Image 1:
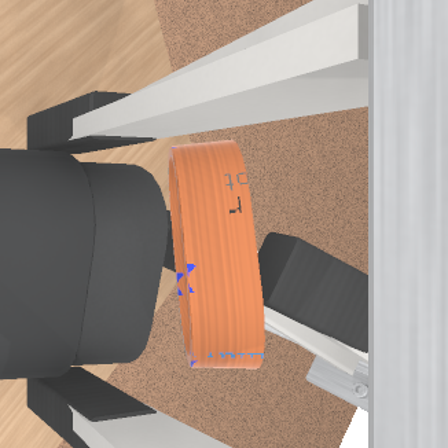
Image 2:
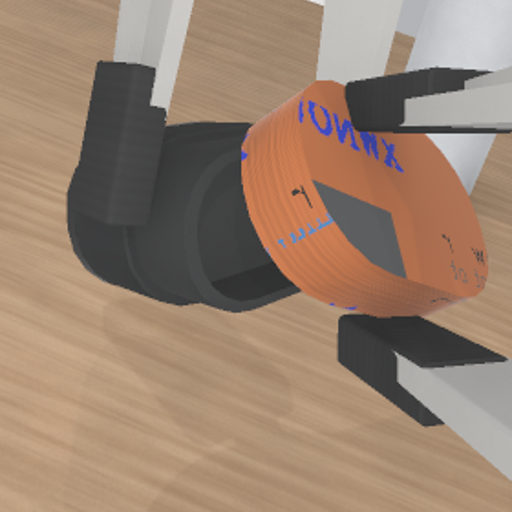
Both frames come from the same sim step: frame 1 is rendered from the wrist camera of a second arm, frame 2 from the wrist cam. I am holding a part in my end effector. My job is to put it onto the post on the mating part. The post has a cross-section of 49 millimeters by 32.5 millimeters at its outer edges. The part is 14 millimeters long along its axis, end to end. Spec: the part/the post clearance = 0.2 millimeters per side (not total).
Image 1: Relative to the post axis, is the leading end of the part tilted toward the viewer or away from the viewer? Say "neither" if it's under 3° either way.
away
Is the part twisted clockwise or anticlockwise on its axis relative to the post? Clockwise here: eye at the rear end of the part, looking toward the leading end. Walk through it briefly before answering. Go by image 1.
Across its leading end, its midline runs from (168, 150) to (189, 366)
Matched to the post, that would run from (171, 148) to (184, 350)
So it's rolled about 26° clockwise
=> clockwise
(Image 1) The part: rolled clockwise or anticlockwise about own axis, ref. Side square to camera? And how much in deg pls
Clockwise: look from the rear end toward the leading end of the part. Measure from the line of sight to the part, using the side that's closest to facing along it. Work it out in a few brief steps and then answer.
Across its leading end, its midline runs from (168, 150) to (189, 366)
Square to the camera, that would run from (169, 148) to (188, 365)
So it's rolled about 5° clockwise
=> 5° clockwise
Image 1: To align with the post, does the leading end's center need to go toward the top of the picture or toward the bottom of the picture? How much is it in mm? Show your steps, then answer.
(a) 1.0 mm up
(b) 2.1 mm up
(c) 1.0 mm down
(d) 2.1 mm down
Leading end at (178, 254), post at (122, 262)
Gap along the axis ≈ 14.5 mm
Pushed straight on, it lands at (126, 254)
Its miss has a component of 8.6 px toward the top of the picture
Scale that way ≈ 4.08 px/mm
Offset = 8.6 / 4.08 = 2.1 mm
=> d
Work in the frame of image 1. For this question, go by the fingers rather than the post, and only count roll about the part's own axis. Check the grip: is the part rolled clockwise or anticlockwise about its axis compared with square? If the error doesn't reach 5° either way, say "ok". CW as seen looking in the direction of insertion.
clockwise
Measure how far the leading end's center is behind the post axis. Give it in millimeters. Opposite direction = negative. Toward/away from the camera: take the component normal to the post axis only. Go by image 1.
-1.9
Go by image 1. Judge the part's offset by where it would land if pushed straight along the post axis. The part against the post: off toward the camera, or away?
toward the camera
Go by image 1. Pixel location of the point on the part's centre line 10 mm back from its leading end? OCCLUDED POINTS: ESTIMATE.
(222, 252)
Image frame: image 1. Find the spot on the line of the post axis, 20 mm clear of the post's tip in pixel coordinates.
(193, 262)
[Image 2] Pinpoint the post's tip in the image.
(283, 219)
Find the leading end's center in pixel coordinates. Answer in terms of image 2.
(344, 219)
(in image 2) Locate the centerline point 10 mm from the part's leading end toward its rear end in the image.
(385, 197)
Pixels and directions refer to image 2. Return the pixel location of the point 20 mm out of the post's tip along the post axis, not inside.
(357, 231)
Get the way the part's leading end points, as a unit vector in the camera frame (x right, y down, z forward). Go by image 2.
[-0.71, 0.47, 0.53]
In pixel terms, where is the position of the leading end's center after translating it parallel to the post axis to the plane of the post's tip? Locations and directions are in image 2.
(292, 211)
